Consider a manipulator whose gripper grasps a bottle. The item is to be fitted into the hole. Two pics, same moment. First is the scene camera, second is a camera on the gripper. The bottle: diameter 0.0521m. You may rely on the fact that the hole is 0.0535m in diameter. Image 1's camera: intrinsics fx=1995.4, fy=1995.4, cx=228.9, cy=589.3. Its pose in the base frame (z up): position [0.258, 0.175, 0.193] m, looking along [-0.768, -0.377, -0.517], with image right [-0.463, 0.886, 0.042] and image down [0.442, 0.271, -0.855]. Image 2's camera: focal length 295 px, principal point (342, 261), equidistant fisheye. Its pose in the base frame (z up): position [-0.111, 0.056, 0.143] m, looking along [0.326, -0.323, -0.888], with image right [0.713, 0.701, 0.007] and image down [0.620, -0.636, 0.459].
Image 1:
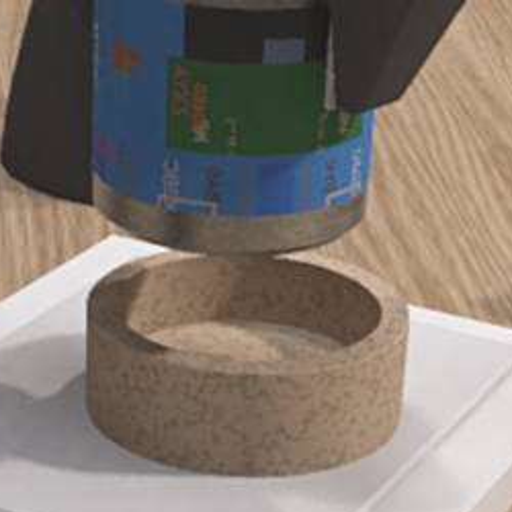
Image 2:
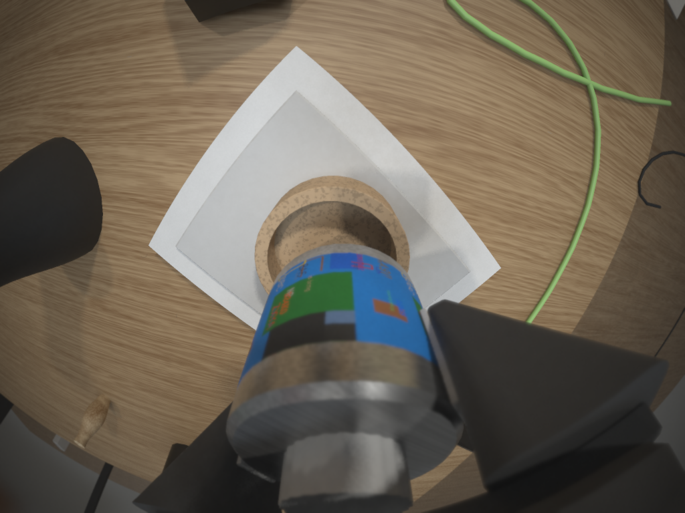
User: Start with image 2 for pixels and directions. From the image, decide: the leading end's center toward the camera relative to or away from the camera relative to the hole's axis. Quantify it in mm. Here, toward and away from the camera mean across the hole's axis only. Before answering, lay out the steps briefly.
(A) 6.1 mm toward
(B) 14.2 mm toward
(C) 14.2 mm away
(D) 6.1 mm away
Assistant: Image 2: leading end at (343, 308), hole at (331, 264)
Image 1: leading end at (229, 209), hole at (248, 304)
Let g be the gap along the axis, d the offset away from image 2's camera, and s the offset to the right in image 2
s ≈ 4.6 mm
In image 2 it looks 15.4 mm out along the axis: 0.47 g + 0.88 d - 0.04 s = 15.4
In image 1 it looks 17.6 mm out along the axis: 0.92 g - 0.11 d - 0.37 s = 17.6
Solving: g = 21.7 mm, d = 6.1 mm
So: D
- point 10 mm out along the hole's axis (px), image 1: (250, 257)
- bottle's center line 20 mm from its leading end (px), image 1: (234, 107)
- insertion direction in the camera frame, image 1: [-0.04, 0.86, 0.52]
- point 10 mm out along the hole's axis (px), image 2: (331, 276)
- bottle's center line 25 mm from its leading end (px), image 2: (343, 359)
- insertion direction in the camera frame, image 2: [-0.01, -0.46, 0.89]
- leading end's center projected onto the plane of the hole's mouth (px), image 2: (342, 277)
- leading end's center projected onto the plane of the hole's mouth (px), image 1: (224, 315)
